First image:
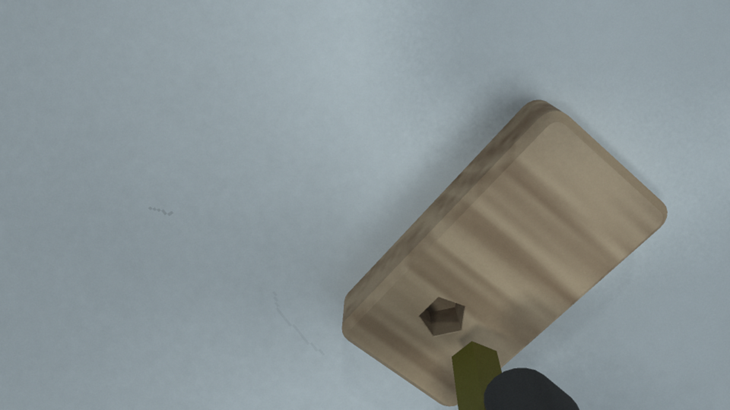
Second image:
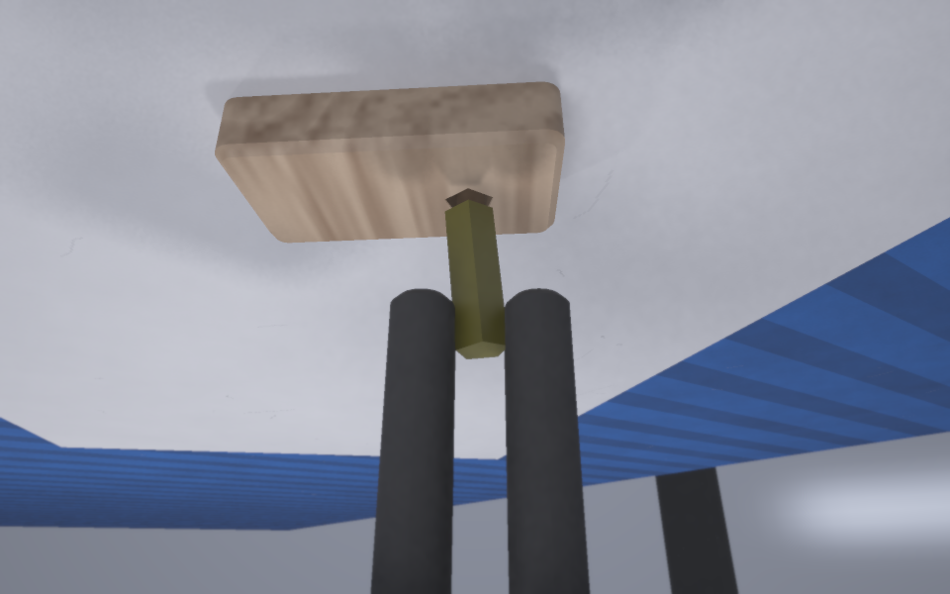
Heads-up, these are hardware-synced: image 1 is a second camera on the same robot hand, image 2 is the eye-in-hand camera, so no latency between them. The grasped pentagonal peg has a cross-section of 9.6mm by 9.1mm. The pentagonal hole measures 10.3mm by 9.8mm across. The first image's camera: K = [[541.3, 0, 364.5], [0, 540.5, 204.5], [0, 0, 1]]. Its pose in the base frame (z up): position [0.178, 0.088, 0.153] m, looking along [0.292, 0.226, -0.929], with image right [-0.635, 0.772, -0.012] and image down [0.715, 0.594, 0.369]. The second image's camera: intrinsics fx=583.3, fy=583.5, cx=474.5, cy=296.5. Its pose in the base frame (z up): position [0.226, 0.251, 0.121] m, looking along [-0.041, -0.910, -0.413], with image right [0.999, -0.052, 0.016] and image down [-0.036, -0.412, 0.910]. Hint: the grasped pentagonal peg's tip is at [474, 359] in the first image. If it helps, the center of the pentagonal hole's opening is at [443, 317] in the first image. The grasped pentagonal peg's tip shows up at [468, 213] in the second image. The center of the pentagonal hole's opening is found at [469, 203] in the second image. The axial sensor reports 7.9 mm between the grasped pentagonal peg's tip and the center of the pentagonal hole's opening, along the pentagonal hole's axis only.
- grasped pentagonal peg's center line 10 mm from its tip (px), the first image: [481, 393]
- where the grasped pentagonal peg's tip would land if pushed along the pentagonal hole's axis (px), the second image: [468, 181]
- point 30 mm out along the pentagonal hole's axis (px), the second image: [471, 330]
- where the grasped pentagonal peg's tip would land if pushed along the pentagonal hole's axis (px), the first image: [468, 337]
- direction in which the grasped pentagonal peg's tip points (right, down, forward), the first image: [0.06, -0.42, 0.91]
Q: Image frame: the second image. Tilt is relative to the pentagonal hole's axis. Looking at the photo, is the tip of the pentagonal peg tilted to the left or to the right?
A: To the left.
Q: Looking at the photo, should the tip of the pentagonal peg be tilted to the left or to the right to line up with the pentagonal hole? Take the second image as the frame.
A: To the right.
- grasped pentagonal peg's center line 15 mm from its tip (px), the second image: [475, 280]
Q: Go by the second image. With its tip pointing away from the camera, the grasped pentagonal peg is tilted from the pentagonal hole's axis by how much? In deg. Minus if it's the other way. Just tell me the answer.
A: 0
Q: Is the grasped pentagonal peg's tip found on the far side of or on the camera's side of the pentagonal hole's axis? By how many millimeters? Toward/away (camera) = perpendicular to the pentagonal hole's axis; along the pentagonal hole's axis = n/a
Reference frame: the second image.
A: 8.0 mm to the camera's side
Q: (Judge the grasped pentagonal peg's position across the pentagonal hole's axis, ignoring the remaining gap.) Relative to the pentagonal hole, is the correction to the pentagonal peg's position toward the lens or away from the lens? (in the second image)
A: Away from the lens
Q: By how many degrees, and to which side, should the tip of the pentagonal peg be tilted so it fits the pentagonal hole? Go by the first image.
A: 3° to the left
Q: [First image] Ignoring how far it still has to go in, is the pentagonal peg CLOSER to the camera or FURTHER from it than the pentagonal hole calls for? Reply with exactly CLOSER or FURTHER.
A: FURTHER
